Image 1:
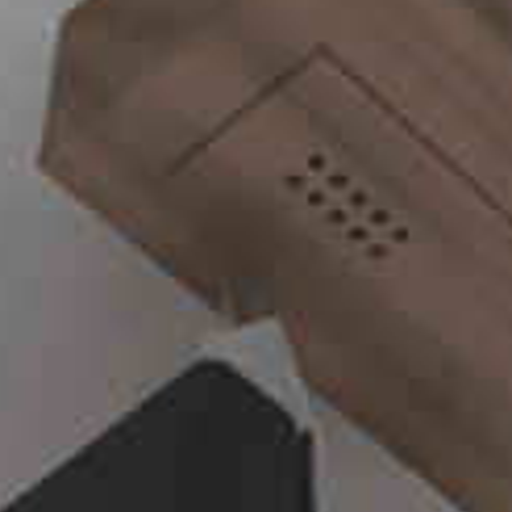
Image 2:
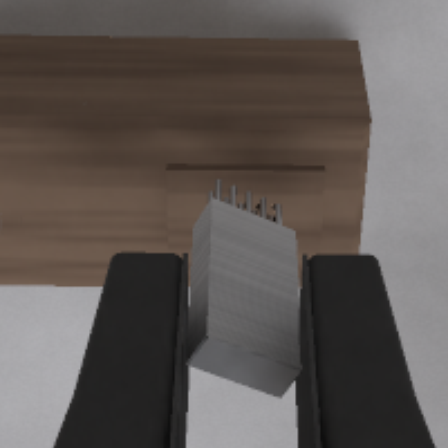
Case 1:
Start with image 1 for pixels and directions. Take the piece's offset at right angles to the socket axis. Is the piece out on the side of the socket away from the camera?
Yes

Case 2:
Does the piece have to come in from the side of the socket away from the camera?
Yes

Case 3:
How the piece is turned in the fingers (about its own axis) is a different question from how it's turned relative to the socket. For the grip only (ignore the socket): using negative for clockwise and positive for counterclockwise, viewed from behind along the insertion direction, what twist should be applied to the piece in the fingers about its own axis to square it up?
27°

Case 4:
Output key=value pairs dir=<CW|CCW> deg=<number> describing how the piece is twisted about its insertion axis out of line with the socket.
dir=CW deg=27

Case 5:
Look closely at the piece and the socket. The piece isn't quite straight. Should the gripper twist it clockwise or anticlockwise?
anticlockwise

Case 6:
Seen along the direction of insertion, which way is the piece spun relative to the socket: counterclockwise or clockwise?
It's spun clockwise.

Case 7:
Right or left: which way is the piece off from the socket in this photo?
It's off to the left.
